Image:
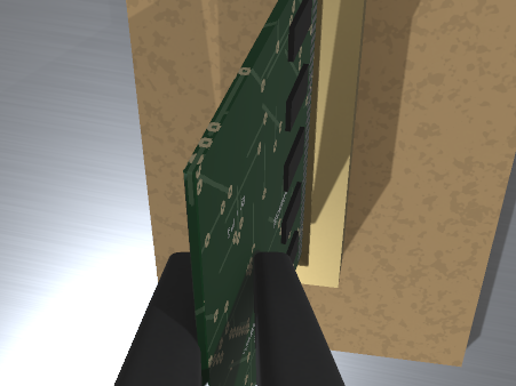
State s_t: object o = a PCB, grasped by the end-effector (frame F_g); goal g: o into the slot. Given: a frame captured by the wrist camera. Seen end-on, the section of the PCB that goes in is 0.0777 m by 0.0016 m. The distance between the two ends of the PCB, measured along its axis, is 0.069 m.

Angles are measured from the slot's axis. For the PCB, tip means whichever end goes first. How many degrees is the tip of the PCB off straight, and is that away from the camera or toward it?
6°, toward the camera

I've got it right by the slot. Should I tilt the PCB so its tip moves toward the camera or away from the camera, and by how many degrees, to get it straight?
Tip away from the camera, 6°

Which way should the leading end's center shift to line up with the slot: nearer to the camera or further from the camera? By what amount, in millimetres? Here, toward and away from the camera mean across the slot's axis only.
further, 5.9 mm

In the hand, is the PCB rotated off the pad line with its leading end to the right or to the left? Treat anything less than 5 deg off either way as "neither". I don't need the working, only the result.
right

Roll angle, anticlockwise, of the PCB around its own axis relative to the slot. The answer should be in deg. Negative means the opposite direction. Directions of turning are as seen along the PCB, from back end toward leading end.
-1

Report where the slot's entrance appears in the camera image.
[308, 131]

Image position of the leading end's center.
[306, 122]

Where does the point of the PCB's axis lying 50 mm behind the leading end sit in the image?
[239, 285]

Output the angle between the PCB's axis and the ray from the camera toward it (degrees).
36 deg

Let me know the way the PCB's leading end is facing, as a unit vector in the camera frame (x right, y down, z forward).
[0.29, -0.69, 0.66]

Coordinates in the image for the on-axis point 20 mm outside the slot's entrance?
[296, 179]

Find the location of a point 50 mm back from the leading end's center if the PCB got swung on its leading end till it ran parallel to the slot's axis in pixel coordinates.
[267, 271]

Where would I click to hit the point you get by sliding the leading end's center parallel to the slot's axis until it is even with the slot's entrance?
[310, 106]
